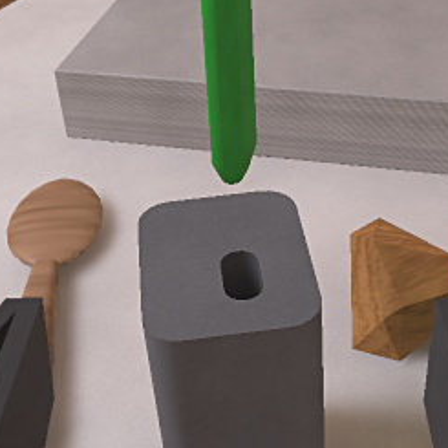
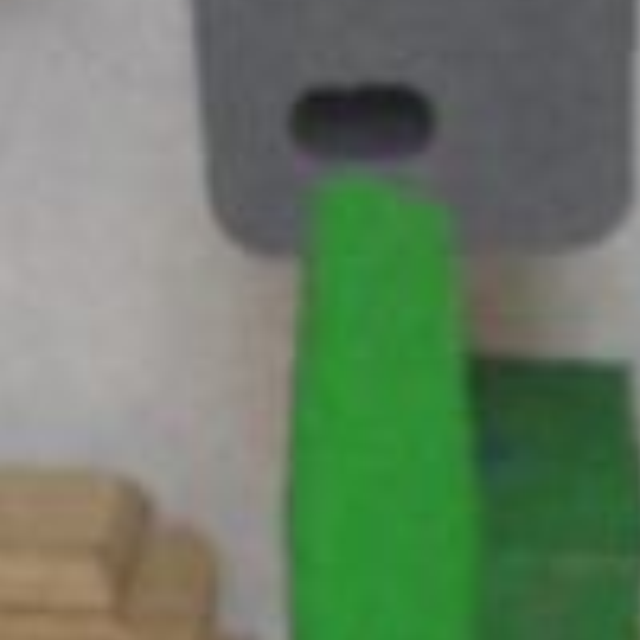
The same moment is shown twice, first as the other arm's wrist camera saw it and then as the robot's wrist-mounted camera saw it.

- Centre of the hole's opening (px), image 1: [241, 274]
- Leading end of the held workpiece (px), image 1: [235, 173]
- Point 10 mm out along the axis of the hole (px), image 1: [237, 229]
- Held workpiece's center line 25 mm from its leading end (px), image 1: [228, 32]
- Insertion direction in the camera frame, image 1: [0.07, 0.82, 0.56]
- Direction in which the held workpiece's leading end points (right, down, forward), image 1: [0.05, 0.86, 0.51]
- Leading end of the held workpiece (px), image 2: [378, 202]
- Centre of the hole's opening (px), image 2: [361, 123]
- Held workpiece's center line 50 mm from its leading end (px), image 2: [380, 501]
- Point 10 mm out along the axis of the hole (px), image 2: [353, 158]
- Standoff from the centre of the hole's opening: 19.7 mm
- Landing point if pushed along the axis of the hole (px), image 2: [391, 128]
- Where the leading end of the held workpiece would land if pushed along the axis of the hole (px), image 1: [243, 264]
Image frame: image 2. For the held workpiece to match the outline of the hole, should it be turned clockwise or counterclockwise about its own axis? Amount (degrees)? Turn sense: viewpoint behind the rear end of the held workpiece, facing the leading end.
Counterclockwise, 23.3°
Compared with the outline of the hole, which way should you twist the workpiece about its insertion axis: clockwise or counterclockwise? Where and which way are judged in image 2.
Twist it counterclockwise.
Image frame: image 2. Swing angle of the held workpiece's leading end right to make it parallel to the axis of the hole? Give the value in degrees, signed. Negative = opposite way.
3.7
